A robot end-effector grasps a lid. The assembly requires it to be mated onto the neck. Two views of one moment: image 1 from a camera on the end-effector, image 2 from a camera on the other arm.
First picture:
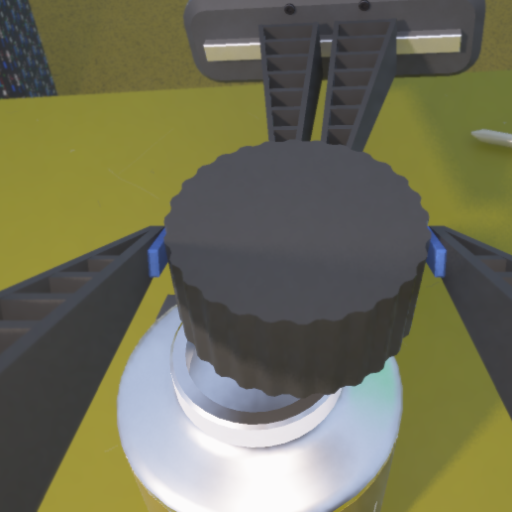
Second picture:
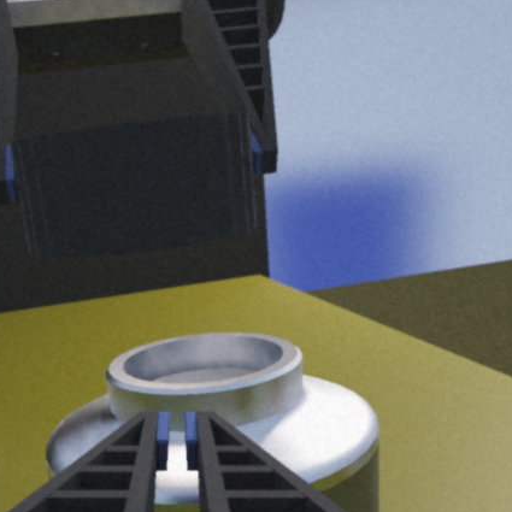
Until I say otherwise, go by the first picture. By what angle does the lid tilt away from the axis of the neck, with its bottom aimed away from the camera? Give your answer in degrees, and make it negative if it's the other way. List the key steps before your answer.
Bottom at [296, 293]
20 mm back along its center line: [297, 233]
If it were straight, that would be at [296, 233]
The difference has a component of 0.7 px closer to the camera
At about 3.21 px/mm, that's 0.7 / 3.21 = 0.2 mm
Its top leans asin(0.2 / 20) = 1° that way, so its bottom points farther from the camera
Answer: 1

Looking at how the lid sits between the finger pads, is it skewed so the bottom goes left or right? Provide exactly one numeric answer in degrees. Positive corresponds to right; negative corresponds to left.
0

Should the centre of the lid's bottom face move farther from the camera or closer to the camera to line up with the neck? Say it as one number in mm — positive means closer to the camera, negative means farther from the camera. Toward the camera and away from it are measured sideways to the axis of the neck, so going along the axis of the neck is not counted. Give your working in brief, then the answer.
The first picture: bottom at [296, 293], neck at [258, 346]
The second picture: bottom at [143, 237], neck at [202, 357]
Let g be the gap along the axis, d the offset away from the first picture's camera, and s the offset to the right in the first picture
s ≈ 10.5 mm
In the first picture it looks 11.5 mm out along the axis: 0.58 g + 0.81 d - 0.04 s = 11.5
In the second picture it looks 30.5 mm out along the axis: 0.96 g - 0.27 d - 0.05 s = 30.5
Solving: g = 30.3 mm, d = -7.0 mm
Answer: -7.0

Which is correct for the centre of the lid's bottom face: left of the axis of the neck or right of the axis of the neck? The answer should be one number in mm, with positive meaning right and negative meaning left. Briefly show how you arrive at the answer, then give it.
Bottom at [296, 293], neck at [258, 346]
Gap along the axis ≈ 30.4 mm
Pushed straight on, it lands at [296, 365]
Its miss has a component of 37.7 px right
Scale that way ≈ 3.6 px/mm
Offset = 37.7 / 3.6 = 10.5 mm
Answer: 10.5
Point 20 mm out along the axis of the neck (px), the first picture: [254, 300]
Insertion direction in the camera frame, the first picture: [0.00, 0.73, 0.68]
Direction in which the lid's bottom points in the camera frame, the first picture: [-0.01, 0.72, 0.69]
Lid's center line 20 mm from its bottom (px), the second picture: [132, 151]
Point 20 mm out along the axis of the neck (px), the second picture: [194, 278]
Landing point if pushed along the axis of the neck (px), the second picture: [157, 356]

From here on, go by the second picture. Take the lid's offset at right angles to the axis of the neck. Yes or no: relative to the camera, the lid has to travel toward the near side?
Yes

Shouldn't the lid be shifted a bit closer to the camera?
Yes
